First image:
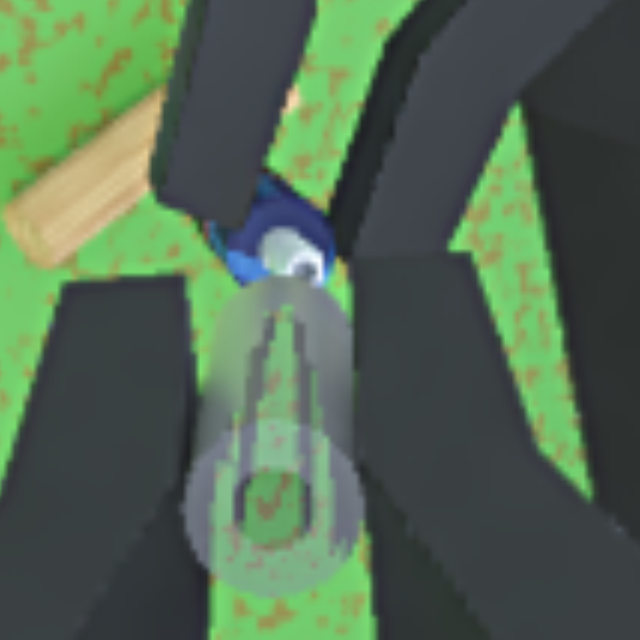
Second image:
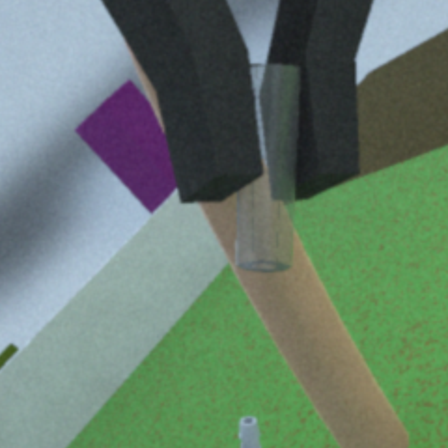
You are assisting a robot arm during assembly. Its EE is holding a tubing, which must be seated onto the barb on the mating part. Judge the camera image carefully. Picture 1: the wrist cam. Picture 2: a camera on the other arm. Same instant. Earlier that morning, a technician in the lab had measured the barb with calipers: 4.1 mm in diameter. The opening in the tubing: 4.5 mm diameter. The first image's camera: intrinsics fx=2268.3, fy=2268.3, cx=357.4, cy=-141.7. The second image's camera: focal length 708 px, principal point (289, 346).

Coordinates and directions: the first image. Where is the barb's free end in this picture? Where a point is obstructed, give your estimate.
(304, 273)
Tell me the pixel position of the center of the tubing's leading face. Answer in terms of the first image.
(282, 344)
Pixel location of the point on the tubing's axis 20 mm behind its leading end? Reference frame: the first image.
(277, 436)
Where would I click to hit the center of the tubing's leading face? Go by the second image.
(264, 266)
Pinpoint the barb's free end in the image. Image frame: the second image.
(248, 421)
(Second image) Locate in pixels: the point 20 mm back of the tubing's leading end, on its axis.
(267, 147)
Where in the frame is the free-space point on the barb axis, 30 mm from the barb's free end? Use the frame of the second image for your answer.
(233, 273)
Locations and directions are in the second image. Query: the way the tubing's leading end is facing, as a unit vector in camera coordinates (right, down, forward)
[-0.04, 0.95, 0.32]
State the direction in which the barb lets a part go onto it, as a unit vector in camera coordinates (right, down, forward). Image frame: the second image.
[0.06, 0.89, 0.45]
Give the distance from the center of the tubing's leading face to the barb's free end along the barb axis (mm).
30.1
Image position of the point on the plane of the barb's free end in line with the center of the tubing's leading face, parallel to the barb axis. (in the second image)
(275, 412)
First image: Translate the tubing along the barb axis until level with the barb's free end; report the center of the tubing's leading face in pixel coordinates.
(234, 279)
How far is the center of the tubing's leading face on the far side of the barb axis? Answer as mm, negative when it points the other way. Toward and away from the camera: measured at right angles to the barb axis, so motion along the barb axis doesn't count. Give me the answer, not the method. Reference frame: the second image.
2.1
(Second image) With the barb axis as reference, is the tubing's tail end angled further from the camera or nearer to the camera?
further
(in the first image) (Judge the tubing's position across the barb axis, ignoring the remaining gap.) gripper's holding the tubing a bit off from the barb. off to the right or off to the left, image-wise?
to the left
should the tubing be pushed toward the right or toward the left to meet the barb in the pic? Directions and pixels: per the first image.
toward the right
